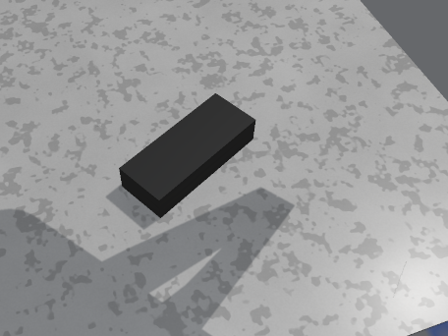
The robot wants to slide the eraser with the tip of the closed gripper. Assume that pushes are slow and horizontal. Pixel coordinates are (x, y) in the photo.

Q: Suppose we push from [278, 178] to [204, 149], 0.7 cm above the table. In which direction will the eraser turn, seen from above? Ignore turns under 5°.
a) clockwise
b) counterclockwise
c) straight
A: b
